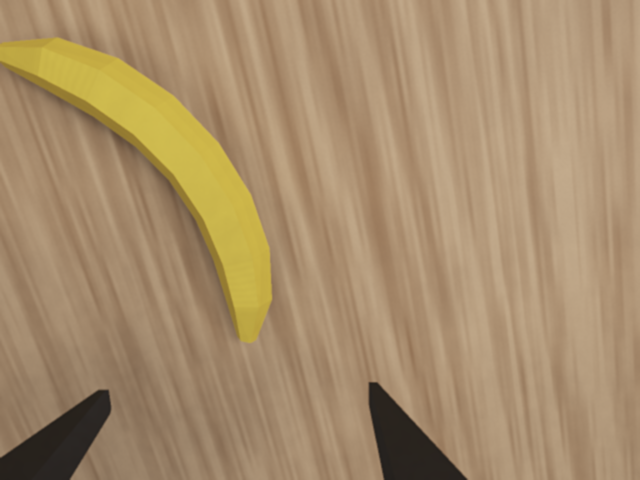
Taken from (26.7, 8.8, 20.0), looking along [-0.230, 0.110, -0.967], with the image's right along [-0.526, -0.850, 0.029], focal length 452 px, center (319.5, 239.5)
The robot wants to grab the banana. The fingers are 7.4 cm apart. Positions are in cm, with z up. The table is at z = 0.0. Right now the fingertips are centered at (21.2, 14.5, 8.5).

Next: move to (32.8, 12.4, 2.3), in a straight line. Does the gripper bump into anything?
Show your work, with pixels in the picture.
Path of the gripper's tip: (240, 395) to (131, 25)
Height above the table: 8.5 cm to 2.3 cm
Nothing is in the way.
Answer: No

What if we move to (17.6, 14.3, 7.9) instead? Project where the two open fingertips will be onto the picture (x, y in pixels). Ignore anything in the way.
(196, 469) and (427, 461)

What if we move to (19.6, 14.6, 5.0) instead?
(176, 377) and (376, 371)

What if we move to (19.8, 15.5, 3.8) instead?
(163, 367) and (349, 362)

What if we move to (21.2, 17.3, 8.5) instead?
(34, 444) and (287, 436)

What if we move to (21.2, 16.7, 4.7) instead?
(105, 366) and (304, 361)

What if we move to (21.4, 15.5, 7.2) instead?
(99, 385) and (334, 379)

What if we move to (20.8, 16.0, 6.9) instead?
(103, 402) and (330, 395)
